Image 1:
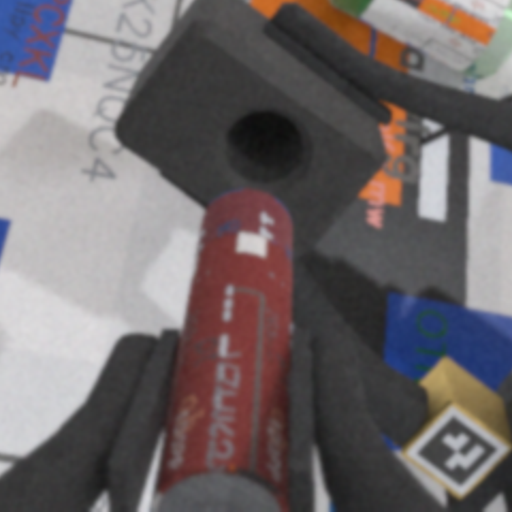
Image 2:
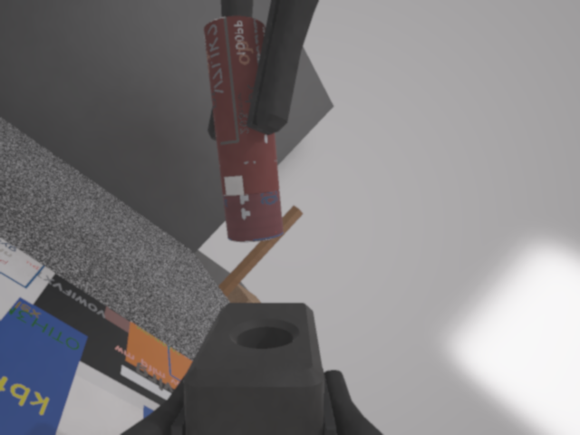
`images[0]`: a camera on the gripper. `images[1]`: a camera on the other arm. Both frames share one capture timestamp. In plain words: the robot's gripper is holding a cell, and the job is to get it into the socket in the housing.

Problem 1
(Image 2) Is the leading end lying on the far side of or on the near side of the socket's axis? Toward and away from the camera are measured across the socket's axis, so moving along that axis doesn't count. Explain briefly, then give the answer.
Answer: Image 2: leading end at (255, 236), socket at (264, 332)
Image 1: leading end at (246, 226), socket at (263, 151)
Let g be the gap along the axis, d the offset away from image 2's camera, and s the offset to the right in image 2
s ≈ -2.0 mm
In image 2 it looks 23.6 mm out along the axis: 0.91 g + 0.41 d = 23.6
In image 1 it looks -2.2 mm across the axis (right is positive): -0.87 d + 0.49 s = -2.2
Solving: g = 25.3 mm, d = 1.4 mm
=> Far side

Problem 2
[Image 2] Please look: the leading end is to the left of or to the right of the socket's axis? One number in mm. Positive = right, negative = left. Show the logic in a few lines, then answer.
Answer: Leading end at (255, 236), socket at (264, 332)
Gap along the axis ≈ 25.3 mm
Pushed straight in, it lands at (257, 330)
Its miss has a component of 7.7 px left
Scale that way ≈ 3.81 px/mm
Offset = 7.7 / 3.81 = 2.0 mm
=> -2.0

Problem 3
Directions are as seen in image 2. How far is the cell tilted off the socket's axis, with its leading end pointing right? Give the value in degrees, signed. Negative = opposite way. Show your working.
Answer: Leading end at (255, 236)
50 mm back along its center line: (234, 27)
If it were straight, that would be at (253, 29)
The difference has a component of 18.4 px left
At about 4.27 px/mm, that's 18.4 / 4.27 = 4.3 mm
Its rear end leans asin(4.3 / 50) = 5° that way, so its leading end points right
=> 5

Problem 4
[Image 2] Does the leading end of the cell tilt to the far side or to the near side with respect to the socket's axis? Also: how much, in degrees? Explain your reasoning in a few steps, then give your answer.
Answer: If it were straight, the cell would be seen about 81° from end-on
It's seen about 79° from end-on
Its rear end leans 81 - 79 = 2° to the near side, so its leading end points to the far side
=> 2° to the far side
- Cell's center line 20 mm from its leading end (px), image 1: (238, 315)
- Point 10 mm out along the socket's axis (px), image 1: (262, 176)
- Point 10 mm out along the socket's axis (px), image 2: (264, 295)
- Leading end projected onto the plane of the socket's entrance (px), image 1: (251, 156)

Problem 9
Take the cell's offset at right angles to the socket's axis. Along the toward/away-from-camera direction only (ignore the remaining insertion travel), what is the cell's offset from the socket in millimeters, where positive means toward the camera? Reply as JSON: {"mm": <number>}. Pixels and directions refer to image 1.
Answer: {"mm": -1.1}

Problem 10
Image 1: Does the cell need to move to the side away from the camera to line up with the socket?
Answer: No
